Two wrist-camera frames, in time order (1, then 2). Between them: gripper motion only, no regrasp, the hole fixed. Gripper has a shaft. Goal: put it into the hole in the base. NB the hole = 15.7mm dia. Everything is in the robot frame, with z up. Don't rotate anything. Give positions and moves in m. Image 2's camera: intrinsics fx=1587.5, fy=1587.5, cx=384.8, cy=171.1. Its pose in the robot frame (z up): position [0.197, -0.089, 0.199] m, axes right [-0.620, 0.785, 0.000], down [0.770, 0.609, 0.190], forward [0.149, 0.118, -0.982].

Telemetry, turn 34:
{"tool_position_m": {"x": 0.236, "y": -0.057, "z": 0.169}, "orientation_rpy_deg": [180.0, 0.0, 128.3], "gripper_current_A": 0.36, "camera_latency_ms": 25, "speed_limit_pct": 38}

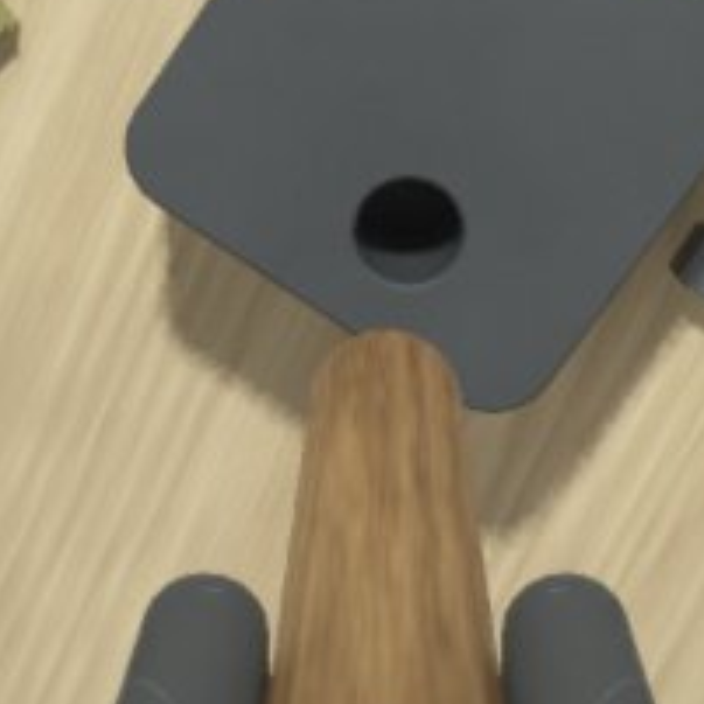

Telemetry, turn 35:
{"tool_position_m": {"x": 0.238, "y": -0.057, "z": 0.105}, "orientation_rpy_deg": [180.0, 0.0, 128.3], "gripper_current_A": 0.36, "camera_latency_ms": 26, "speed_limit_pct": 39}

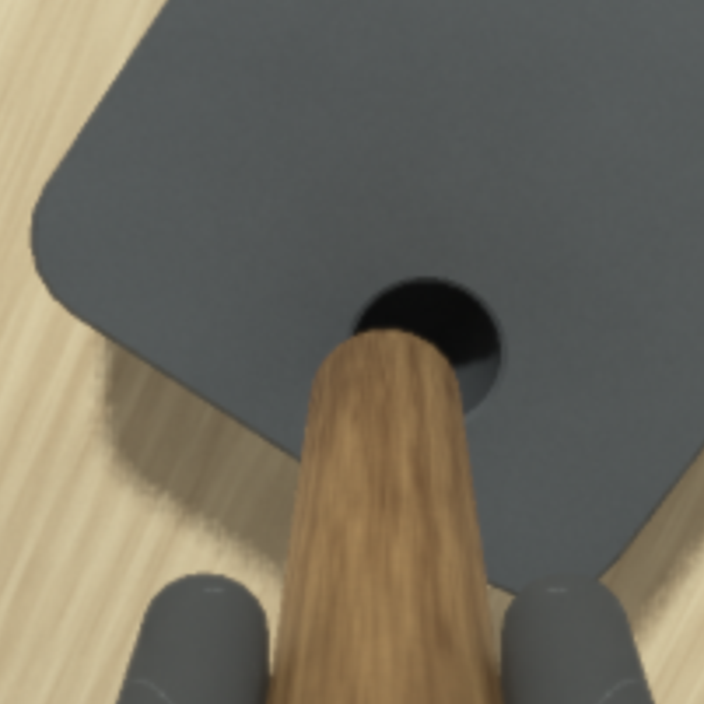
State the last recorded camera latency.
26 ms

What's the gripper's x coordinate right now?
0.238

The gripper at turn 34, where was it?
{"x": 0.236, "y": -0.057, "z": 0.169}
